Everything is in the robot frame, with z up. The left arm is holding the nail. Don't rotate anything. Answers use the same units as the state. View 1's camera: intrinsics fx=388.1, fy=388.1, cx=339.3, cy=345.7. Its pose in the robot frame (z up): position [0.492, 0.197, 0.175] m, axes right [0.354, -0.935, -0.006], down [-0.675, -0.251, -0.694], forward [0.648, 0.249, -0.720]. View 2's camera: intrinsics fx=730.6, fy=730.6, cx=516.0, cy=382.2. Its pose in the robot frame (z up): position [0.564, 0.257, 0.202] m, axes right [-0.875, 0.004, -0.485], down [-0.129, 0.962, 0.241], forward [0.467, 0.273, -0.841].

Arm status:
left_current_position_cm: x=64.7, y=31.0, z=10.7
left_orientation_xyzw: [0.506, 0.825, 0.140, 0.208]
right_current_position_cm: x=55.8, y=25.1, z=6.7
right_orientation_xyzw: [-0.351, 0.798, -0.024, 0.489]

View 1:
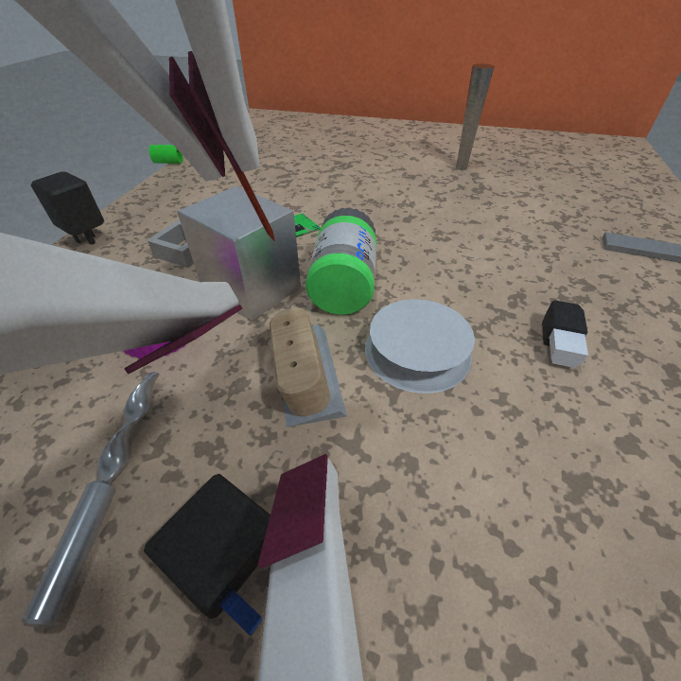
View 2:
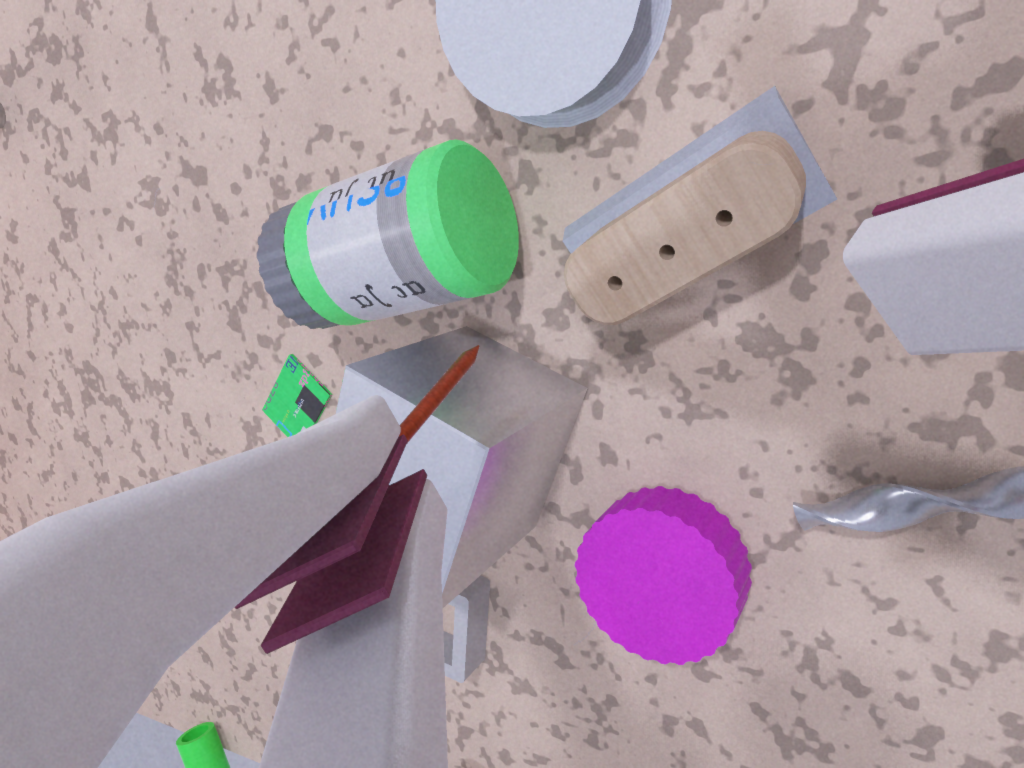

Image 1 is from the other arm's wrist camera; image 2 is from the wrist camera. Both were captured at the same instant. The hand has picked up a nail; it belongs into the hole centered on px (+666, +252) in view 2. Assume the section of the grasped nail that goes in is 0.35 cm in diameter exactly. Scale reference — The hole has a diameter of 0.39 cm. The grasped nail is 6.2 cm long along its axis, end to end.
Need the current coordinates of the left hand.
x=64.7, y=31.0, z=10.7

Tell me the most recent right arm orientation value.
[-0.351, 0.798, -0.024, 0.489]

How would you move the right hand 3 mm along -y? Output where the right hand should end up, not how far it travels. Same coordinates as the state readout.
x=55.8, y=24.8, z=6.7

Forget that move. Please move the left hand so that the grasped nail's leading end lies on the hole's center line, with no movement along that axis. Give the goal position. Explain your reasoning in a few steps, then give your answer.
Now at x=64.7, y=31.0, z=10.7
Move by x=-3.3, y=-1.1, z=-0.2
x: 64.7 - 3.3 = 61.4
y: 31.0 - 1.1 = 29.9
z: 10.7 - 0.2 = 10.5
Answer: x=61.4, y=29.9, z=10.5
